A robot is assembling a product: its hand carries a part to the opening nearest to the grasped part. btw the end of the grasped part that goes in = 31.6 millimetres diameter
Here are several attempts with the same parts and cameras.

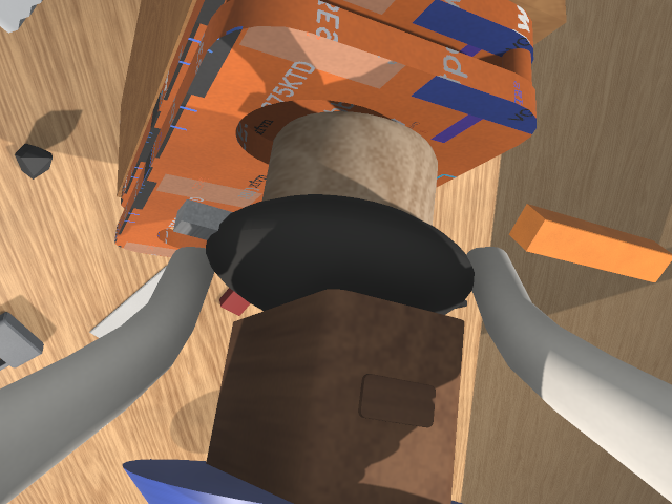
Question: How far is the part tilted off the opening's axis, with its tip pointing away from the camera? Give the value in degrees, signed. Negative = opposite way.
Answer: 2.2
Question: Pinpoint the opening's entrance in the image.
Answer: (321, 143)
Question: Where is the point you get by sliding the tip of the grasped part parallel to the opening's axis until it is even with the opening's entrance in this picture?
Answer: (355, 145)
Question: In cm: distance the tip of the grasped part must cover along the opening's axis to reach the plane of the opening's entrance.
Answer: 0.16 cm

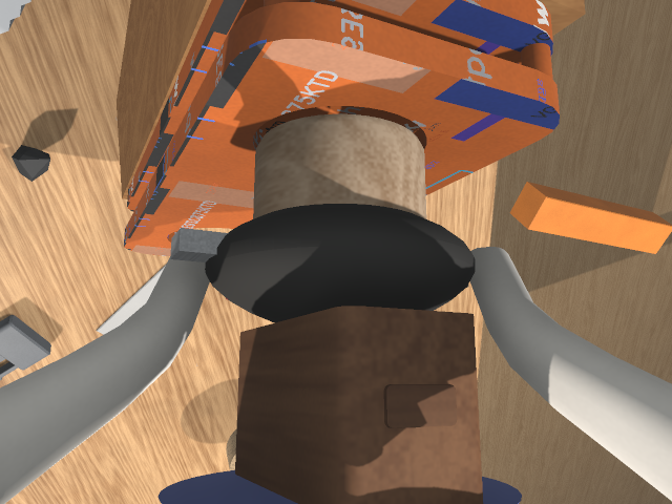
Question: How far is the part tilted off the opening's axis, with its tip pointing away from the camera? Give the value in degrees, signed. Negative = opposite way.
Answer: 0.0
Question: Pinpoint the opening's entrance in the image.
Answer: (340, 146)
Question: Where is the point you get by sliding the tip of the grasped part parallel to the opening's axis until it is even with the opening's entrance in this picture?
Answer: (340, 146)
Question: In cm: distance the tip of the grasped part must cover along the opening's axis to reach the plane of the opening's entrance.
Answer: 0.08 cm

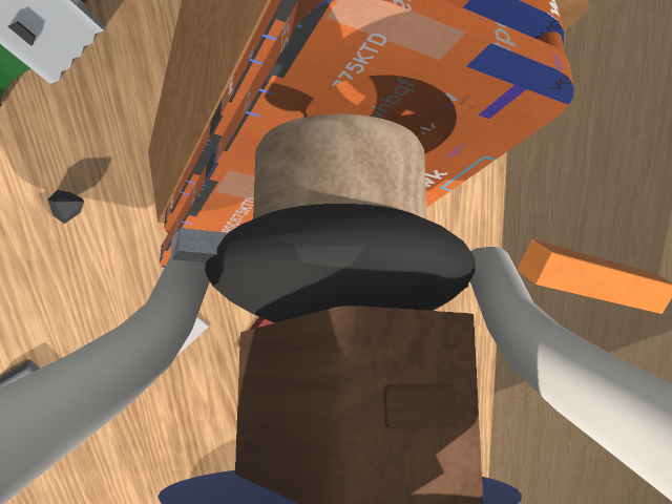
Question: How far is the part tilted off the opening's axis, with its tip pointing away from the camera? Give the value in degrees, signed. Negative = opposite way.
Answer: -9.2
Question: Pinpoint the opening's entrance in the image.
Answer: (379, 124)
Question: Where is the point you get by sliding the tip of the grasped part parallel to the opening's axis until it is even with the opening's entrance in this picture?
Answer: (340, 94)
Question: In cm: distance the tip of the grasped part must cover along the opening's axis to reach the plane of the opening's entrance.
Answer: 1.28 cm

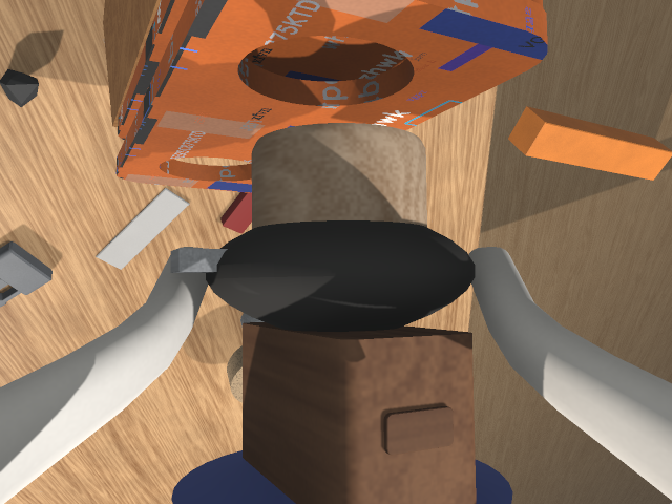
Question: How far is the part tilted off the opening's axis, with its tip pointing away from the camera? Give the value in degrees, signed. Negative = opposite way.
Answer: -1.8
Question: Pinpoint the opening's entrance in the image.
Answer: (326, 76)
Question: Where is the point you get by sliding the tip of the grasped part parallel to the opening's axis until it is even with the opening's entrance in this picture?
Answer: (338, 74)
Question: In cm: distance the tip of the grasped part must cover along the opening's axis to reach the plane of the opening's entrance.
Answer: 1.36 cm

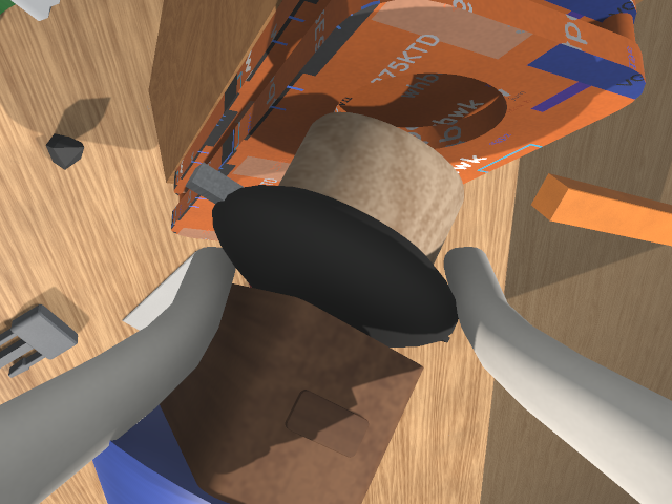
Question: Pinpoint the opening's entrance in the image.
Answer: (418, 117)
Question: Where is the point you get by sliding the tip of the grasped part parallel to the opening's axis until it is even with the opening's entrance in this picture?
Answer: (387, 117)
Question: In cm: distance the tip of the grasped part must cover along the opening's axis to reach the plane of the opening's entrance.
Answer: 0.88 cm

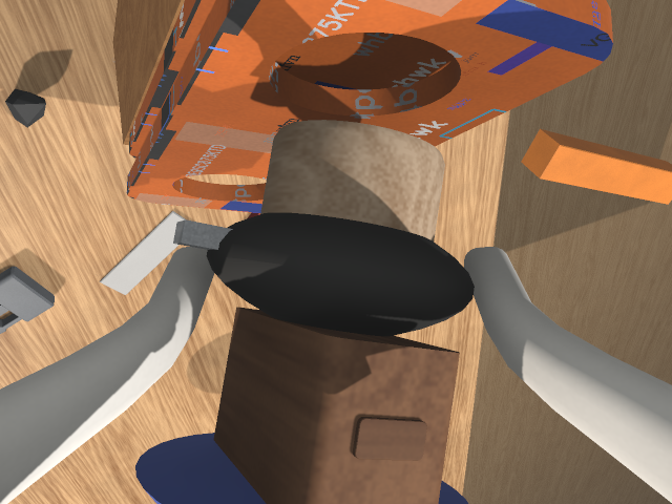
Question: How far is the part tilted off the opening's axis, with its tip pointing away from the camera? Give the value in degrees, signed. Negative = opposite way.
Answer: -3.3
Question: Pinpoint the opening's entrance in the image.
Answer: (364, 80)
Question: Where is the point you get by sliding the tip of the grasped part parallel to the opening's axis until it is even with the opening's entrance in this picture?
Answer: (359, 99)
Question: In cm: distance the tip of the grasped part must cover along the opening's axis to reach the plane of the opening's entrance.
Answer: 0.93 cm

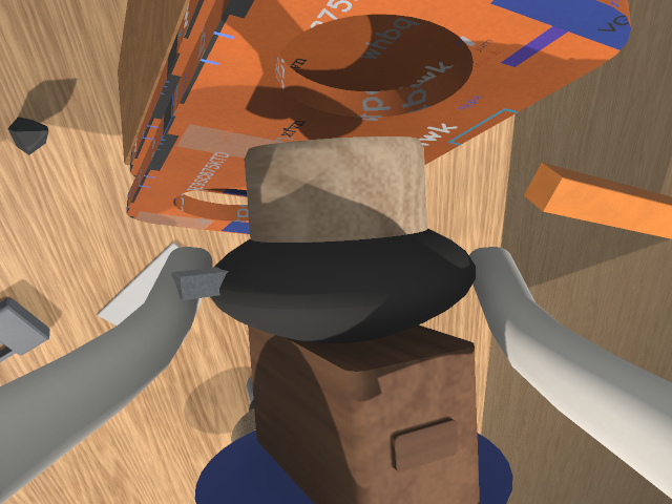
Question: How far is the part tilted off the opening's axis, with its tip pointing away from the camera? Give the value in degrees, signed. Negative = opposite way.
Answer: -19.0
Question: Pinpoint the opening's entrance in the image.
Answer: (373, 74)
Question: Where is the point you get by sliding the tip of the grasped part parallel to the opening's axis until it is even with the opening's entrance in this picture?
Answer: (333, 96)
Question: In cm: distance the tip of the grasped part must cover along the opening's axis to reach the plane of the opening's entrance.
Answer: 0.94 cm

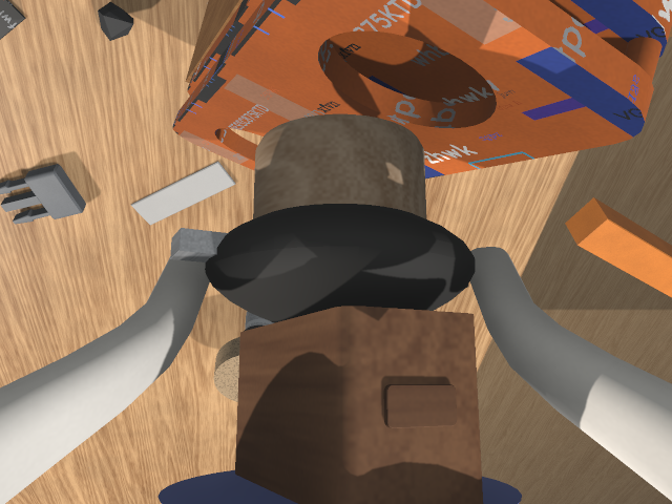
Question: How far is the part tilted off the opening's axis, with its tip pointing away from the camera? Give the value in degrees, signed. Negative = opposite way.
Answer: 6.5
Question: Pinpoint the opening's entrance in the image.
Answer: (405, 85)
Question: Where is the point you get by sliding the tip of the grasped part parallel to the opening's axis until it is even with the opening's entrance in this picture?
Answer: (360, 90)
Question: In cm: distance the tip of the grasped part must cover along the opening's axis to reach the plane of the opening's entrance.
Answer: 1.24 cm
